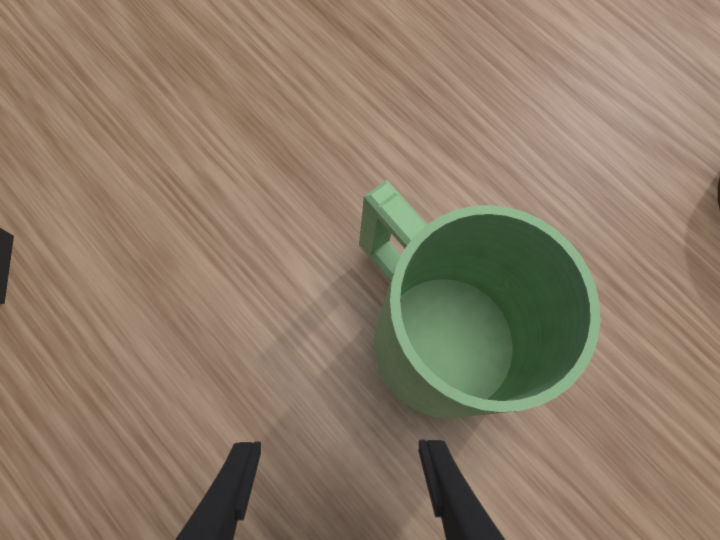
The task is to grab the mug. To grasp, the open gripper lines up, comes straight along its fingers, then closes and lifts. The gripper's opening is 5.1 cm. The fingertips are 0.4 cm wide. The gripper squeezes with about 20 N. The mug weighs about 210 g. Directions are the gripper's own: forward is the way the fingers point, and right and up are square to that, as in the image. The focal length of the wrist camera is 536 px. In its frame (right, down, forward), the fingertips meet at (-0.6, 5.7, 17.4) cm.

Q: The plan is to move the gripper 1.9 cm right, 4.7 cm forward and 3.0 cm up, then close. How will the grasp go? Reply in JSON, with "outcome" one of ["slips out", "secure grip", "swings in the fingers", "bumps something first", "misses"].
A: {"outcome": "secure grip"}

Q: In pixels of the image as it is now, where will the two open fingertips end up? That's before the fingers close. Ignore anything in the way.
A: (324, 313) and (451, 313)

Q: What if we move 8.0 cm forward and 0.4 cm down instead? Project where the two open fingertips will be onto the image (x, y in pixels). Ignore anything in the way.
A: (285, 360) and (394, 359)

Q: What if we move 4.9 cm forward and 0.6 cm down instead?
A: (278, 394) and (401, 393)

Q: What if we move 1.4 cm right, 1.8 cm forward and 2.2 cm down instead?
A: (309, 472) and (447, 470)

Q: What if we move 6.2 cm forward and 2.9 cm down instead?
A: (283, 428) and (396, 427)

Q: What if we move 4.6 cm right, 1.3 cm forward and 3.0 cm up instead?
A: (402, 345) and (551, 344)

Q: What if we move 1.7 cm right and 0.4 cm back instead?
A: (314, 453) and (473, 451)

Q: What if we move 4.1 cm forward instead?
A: (276, 390) and (403, 389)
